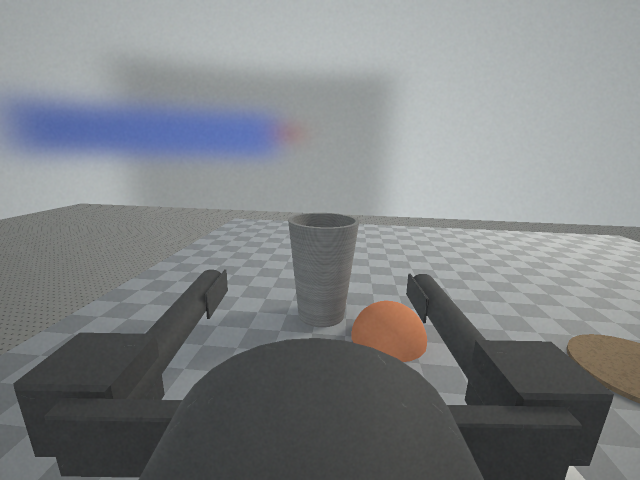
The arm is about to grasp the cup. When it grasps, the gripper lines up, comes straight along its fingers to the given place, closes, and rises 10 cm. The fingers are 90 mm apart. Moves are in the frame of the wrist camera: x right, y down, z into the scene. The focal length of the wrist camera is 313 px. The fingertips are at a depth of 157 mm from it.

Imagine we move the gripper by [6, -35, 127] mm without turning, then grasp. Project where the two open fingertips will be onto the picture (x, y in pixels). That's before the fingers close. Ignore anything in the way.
[275, 223] and [374, 225]

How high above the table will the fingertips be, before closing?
97 mm

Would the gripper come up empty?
No.

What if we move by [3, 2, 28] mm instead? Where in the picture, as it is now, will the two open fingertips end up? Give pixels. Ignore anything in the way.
[246, 276] and [398, 279]

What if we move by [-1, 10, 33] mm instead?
[242, 289] and [390, 292]

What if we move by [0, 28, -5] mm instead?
[224, 339] and [409, 343]

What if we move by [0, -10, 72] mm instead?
[256, 253] and [379, 256]

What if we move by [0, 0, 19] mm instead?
[237, 275] and [397, 278]

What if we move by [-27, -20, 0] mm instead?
[172, 240] and [352, 244]

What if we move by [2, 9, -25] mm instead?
[213, 310] and [427, 314]

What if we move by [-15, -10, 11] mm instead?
[205, 259] and [372, 262]
